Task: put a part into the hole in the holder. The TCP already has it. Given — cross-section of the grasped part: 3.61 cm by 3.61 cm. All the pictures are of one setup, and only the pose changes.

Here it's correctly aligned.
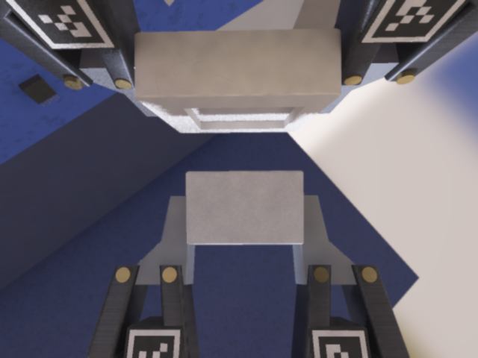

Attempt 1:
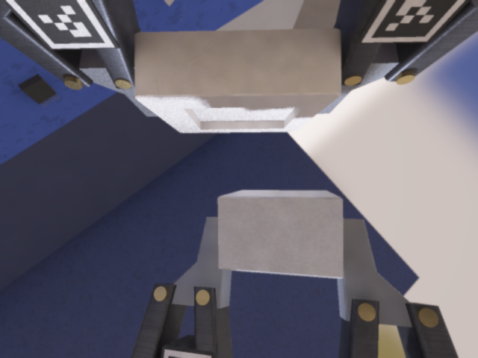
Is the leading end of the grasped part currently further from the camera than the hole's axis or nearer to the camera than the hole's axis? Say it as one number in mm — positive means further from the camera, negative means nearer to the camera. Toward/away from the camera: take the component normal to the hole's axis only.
-3.1
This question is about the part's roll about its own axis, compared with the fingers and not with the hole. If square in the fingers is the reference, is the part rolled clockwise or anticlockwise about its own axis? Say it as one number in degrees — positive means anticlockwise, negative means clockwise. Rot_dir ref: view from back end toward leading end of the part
0.0
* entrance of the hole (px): [242, 120]
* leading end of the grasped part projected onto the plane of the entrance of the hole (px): [279, 117]
